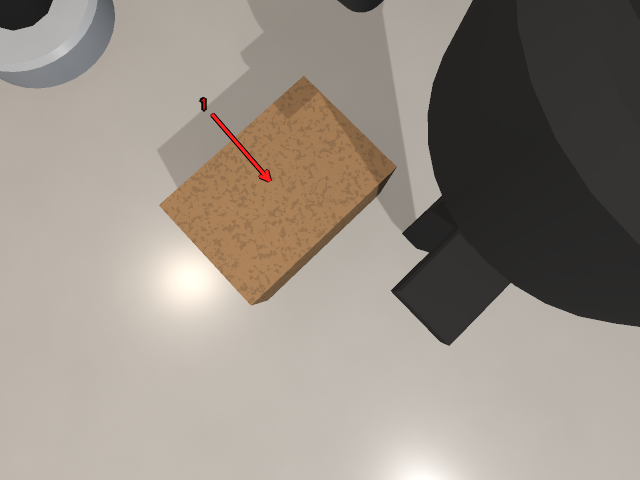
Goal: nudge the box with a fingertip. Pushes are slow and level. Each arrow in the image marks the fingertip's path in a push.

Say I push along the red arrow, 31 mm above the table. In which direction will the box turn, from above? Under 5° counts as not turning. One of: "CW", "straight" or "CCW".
straight

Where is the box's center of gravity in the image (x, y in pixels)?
[284, 198]
